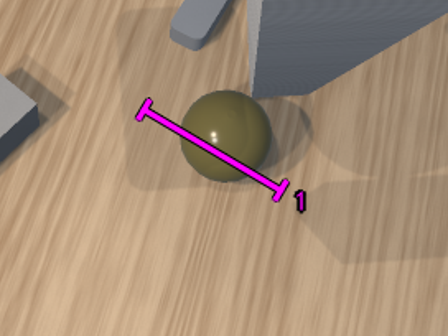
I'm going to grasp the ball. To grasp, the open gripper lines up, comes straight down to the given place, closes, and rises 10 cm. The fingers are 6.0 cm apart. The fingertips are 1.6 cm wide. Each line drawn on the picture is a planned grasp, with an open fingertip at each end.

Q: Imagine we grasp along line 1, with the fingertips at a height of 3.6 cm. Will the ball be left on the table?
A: Yes
